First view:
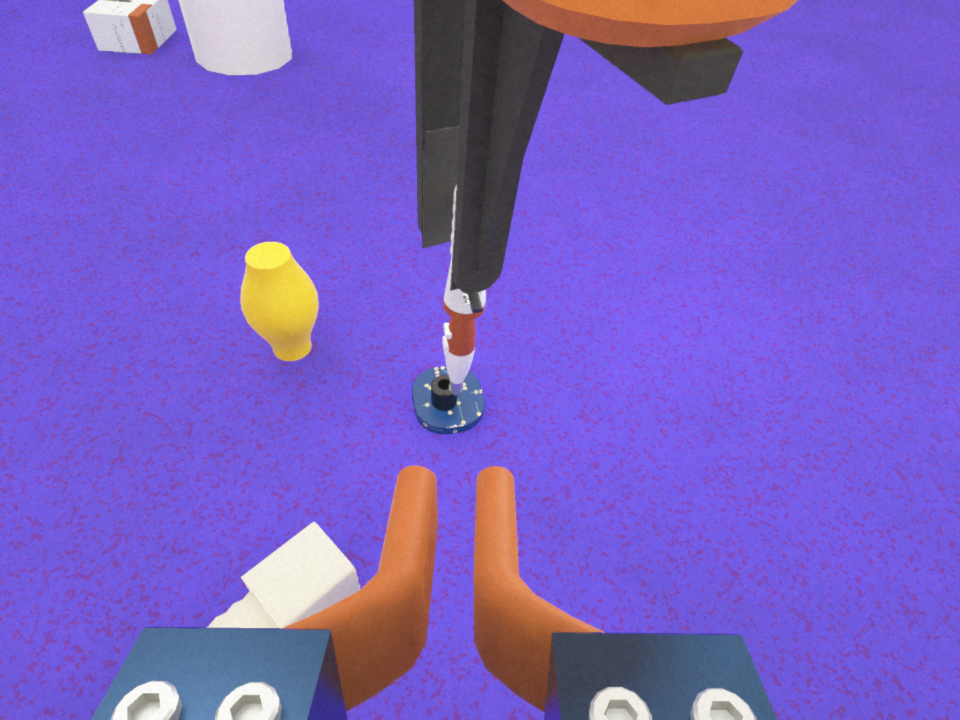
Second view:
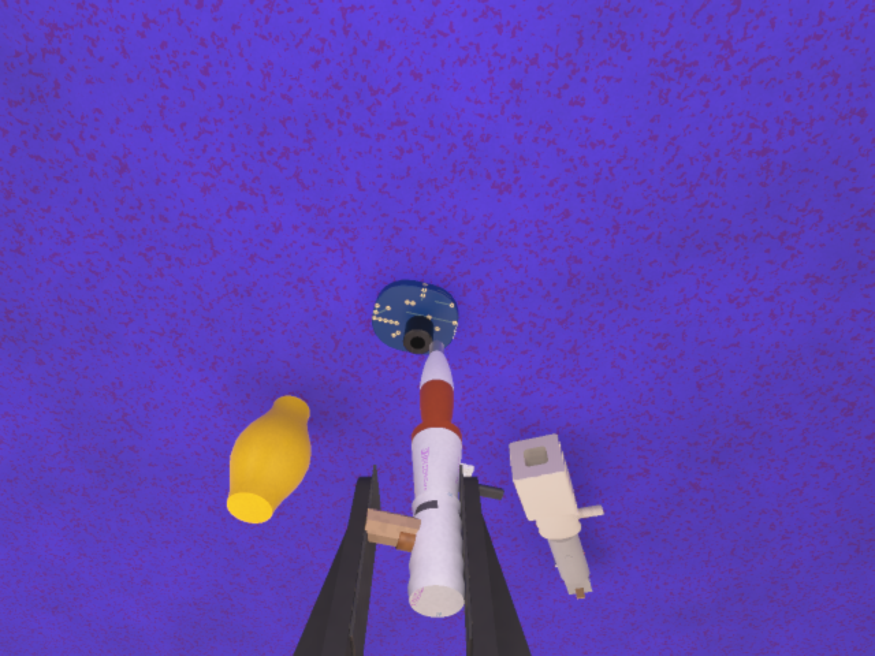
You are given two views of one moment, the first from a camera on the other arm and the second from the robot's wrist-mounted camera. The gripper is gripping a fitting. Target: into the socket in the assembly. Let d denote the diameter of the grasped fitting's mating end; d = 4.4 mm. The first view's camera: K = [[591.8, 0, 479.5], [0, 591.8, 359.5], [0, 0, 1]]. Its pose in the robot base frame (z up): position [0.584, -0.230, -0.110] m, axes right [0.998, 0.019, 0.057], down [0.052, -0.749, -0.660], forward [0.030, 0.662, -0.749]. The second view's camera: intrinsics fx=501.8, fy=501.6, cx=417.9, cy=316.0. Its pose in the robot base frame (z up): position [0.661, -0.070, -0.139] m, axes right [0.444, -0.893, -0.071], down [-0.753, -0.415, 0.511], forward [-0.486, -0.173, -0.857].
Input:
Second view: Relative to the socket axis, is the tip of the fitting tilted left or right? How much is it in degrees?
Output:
Left, 2°
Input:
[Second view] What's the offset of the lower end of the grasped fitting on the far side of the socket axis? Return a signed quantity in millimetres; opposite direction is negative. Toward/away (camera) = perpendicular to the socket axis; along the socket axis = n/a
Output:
-1.9
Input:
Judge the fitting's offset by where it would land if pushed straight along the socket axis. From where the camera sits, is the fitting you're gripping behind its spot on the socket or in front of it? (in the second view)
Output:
In front
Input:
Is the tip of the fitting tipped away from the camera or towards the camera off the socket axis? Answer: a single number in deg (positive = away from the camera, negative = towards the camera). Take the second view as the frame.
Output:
1
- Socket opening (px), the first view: (444, 384)
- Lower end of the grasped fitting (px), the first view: (455, 392)
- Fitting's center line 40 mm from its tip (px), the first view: (463, 310)
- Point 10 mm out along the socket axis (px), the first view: (444, 365)
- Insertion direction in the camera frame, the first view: [-0.06, 0.66, 0.75]
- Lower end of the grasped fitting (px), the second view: (436, 342)
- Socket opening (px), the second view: (417, 342)
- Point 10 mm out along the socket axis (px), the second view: (415, 361)
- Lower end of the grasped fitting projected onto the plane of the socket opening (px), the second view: (436, 339)
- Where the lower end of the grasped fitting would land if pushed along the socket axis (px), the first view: (455, 395)
